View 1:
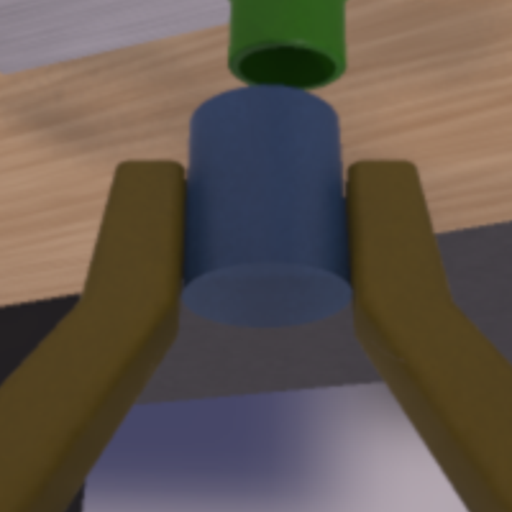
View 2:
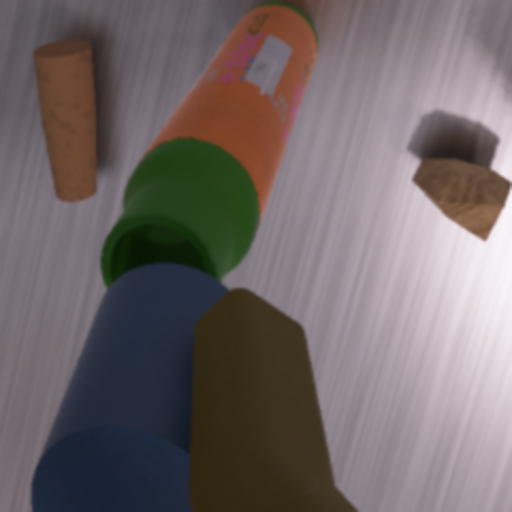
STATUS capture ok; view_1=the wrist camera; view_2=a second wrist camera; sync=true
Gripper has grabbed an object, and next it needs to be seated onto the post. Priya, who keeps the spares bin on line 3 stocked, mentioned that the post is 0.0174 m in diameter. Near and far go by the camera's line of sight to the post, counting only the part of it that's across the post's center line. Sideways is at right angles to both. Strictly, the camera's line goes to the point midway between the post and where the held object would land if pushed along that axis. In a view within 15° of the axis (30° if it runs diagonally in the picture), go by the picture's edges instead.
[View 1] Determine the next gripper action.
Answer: Swing the object's rear end 8 deg to the far side, pivoting on its leading end. Move the object 3.1 mm right and 4.7 mm to the far side. Then push it straight on.
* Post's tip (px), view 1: (287, 68)
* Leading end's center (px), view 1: (264, 124)
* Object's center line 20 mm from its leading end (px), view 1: (266, 268)
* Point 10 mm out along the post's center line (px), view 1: (286, 133)
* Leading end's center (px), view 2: (175, 333)
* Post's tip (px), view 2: (157, 273)
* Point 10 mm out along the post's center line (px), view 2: (134, 317)
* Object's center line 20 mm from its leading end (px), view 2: (137, 481)
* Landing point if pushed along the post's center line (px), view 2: (196, 283)
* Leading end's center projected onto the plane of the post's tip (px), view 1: (265, 53)

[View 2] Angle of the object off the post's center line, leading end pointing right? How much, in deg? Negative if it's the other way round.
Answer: -7

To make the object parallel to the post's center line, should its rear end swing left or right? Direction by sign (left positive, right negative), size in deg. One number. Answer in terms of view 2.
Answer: 7

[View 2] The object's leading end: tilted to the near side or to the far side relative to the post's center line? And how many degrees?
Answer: Near side, 4 deg

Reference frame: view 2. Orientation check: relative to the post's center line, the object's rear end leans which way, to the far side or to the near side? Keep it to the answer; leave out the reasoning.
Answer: Far side
